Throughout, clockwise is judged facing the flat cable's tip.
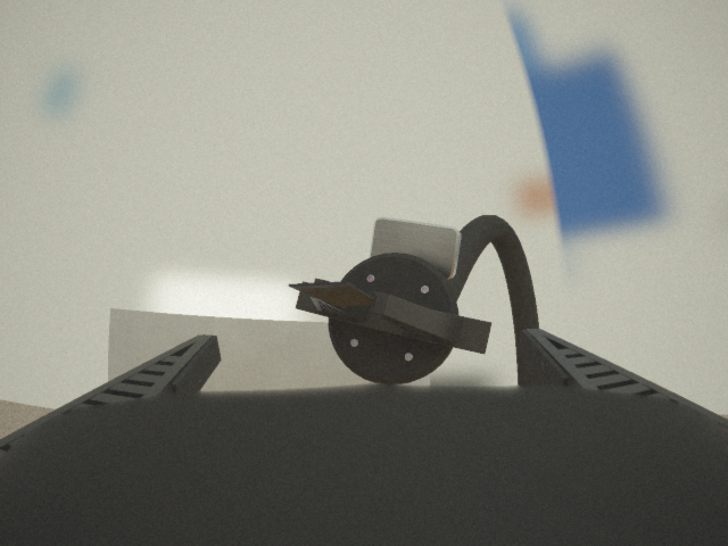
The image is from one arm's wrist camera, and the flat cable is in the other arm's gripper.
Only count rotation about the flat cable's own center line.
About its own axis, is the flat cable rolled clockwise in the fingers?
No

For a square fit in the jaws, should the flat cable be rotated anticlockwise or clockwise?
Clockwise
